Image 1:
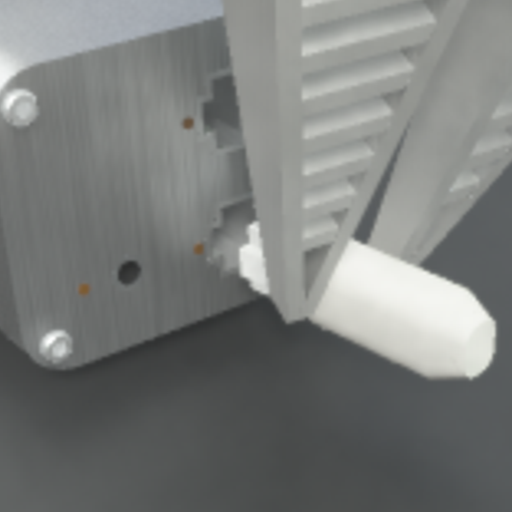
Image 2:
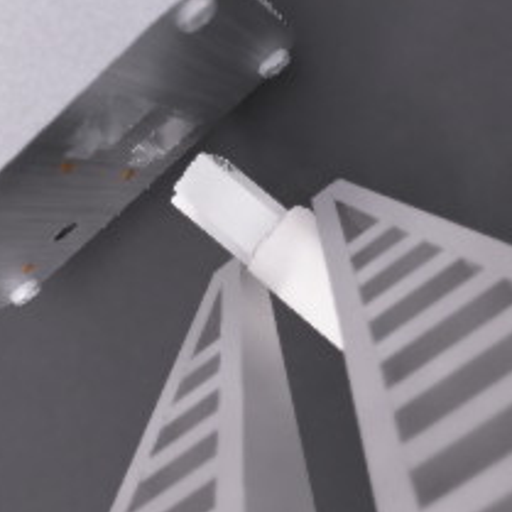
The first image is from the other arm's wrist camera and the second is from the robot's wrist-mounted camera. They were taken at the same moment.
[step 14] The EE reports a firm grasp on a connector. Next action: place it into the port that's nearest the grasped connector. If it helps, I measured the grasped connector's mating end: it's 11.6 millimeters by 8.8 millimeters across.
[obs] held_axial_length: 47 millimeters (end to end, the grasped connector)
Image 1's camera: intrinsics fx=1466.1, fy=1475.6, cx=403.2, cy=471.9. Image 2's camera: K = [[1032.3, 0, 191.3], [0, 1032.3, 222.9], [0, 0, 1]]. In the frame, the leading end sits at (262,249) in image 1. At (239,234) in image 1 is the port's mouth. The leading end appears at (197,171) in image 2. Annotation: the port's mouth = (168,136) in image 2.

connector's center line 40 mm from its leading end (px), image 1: (446,333)
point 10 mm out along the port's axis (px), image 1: (273,256)
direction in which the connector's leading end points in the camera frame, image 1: [-0.76, -0.40, 0.51]
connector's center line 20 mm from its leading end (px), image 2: (301,258)
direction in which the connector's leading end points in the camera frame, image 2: [-0.74, -0.63, 0.22]
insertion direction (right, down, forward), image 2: [-0.62, -0.76, 0.19]
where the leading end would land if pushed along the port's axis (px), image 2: (168,136)
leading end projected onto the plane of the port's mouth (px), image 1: (239,234)
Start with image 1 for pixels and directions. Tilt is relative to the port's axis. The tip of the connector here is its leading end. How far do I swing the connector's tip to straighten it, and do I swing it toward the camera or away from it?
8°, away from the camera
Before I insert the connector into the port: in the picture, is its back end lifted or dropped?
Lifted
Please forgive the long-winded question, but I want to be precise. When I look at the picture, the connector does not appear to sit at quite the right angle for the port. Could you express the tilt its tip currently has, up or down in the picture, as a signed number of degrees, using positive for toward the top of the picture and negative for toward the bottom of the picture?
-7°
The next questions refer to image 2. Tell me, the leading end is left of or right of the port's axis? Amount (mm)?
0.0 mm
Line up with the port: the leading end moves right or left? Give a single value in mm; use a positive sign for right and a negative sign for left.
0.0
